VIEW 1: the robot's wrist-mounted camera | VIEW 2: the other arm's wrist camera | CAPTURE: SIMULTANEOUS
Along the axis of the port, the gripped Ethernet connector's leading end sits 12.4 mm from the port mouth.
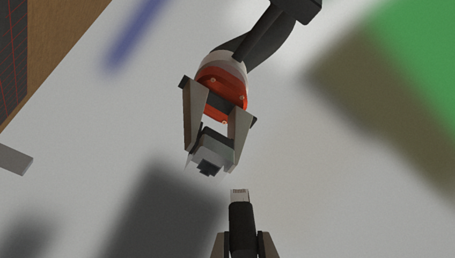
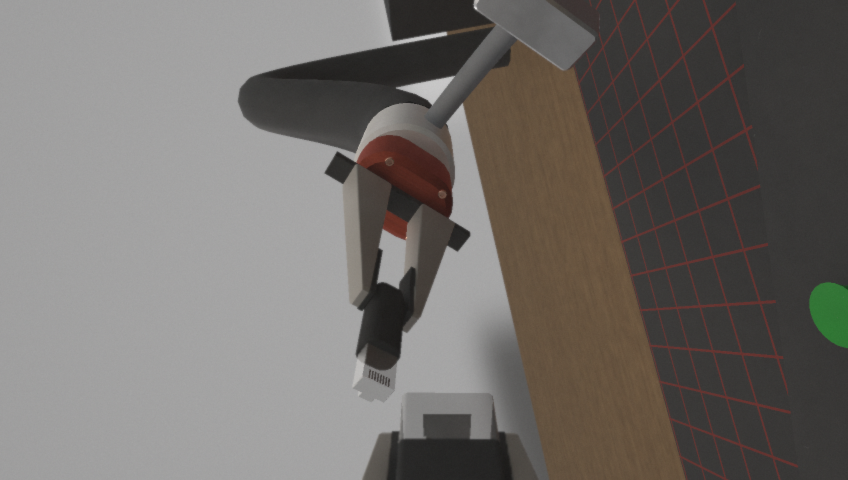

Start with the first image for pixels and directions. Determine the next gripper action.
Swing the gripped Ethernet connector's back end 3.9° further from the camera, pivoting on its tip. Turn it 33.8° clockwise, as seen from its back end. Shift the gripped Ethernet connector 21 mm to the left and 9 mm nearer to the camera. Then push it straight in.
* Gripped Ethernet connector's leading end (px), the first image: [239, 193]
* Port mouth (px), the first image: [208, 167]
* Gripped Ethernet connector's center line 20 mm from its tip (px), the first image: [241, 215]
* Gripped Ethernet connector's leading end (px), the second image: [373, 389]
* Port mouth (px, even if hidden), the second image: [447, 425]
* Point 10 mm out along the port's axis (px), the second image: [446, 400]
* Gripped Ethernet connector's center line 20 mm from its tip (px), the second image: [379, 345]
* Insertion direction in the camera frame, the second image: [-0.01, 0.44, -0.90]
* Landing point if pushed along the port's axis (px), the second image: [368, 420]
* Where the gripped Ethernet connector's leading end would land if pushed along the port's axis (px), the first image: [238, 180]

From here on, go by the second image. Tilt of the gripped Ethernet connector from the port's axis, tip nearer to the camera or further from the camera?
Further
